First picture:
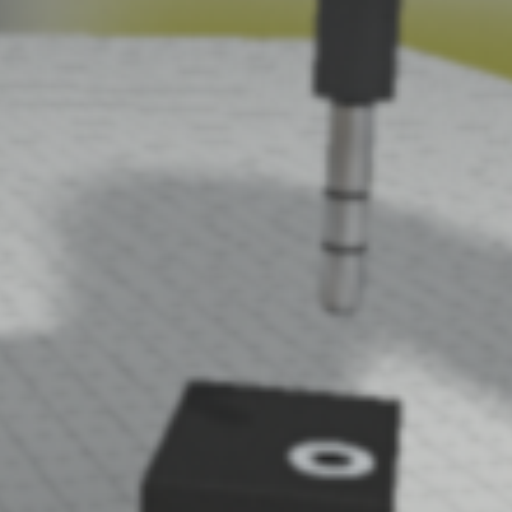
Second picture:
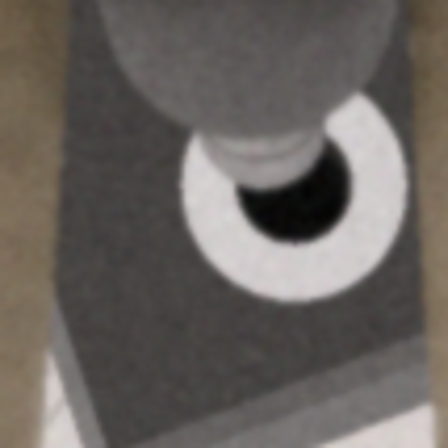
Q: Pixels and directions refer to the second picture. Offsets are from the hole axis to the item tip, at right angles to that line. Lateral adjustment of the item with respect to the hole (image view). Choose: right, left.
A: Right
